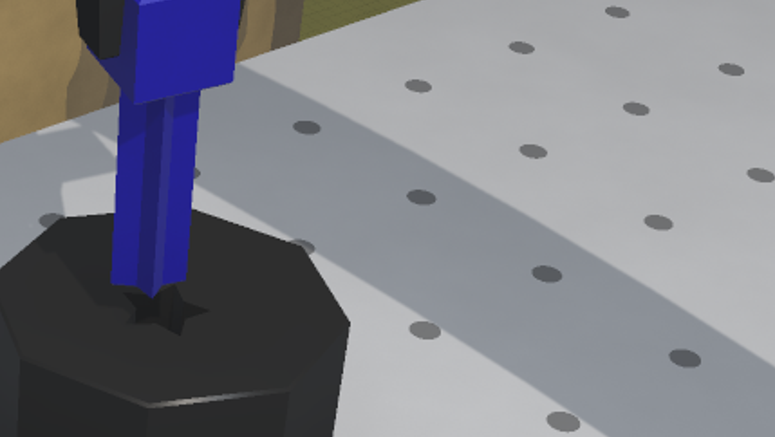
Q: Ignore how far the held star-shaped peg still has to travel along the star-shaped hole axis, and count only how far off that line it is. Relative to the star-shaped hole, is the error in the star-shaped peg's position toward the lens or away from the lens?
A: Toward the lens
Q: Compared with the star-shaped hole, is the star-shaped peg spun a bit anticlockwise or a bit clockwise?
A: clockwise
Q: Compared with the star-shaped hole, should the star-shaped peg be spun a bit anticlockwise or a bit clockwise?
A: anticlockwise
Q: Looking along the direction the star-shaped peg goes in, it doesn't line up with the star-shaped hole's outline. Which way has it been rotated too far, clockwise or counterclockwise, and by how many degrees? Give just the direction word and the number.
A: clockwise 13
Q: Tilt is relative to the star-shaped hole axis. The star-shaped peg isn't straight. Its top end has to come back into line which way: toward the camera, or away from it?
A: away
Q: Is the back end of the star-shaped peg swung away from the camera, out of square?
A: No
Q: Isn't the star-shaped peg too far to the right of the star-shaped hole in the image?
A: No
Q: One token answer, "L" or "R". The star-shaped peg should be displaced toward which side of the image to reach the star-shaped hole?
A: R
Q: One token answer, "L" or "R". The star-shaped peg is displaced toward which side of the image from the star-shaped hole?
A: L
